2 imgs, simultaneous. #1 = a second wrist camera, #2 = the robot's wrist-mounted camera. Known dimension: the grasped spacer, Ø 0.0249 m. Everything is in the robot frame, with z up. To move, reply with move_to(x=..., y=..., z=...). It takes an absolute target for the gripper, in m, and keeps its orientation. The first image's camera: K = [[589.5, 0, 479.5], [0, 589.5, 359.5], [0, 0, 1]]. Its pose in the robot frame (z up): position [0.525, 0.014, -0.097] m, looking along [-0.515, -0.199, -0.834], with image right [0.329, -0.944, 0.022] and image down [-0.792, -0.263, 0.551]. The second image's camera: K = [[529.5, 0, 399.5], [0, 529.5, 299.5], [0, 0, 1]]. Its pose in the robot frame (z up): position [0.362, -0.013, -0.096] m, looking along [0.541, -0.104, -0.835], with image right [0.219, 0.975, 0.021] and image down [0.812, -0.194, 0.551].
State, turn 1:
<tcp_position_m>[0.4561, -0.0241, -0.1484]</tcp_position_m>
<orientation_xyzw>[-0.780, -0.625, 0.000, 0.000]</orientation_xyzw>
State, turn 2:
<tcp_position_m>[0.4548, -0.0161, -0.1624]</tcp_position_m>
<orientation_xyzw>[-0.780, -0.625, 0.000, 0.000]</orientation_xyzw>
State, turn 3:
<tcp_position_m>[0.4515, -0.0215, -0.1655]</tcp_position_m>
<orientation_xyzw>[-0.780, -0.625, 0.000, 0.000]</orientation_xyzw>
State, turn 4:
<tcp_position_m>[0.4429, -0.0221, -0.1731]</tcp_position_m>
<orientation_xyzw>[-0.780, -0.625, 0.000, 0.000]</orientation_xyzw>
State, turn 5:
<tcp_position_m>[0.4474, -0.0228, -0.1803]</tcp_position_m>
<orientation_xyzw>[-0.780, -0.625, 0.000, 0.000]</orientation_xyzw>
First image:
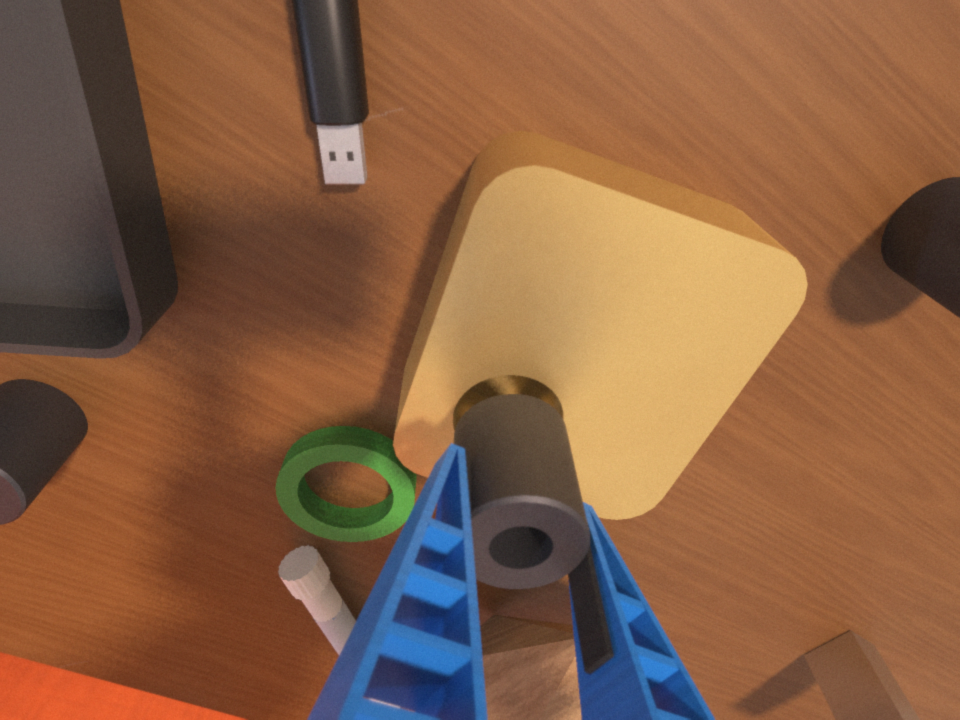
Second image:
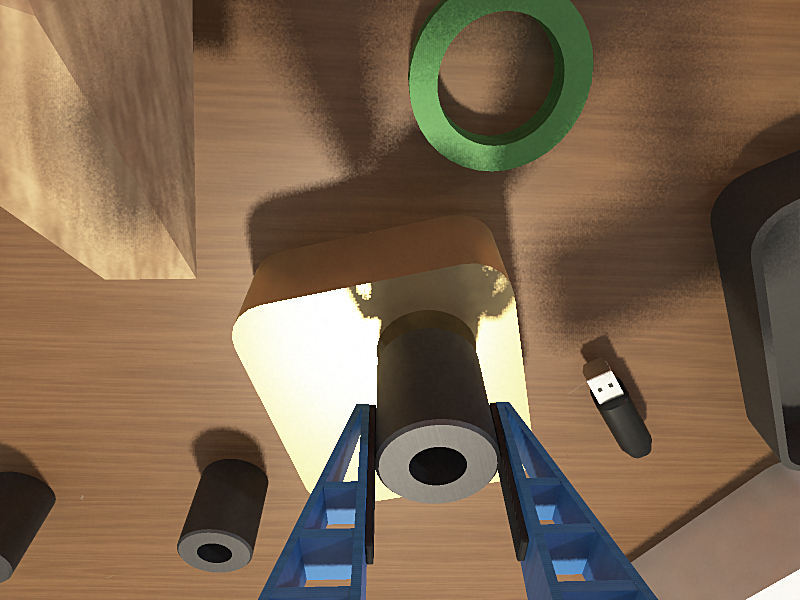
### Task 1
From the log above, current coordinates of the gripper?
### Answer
[0.4474, -0.0228, -0.1803]
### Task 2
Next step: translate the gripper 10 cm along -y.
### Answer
move_to(x=0.4474, y=-0.1228, z=-0.1803)
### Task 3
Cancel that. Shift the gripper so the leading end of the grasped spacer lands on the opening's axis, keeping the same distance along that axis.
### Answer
move_to(x=0.4472, y=-0.0228, z=-0.1803)
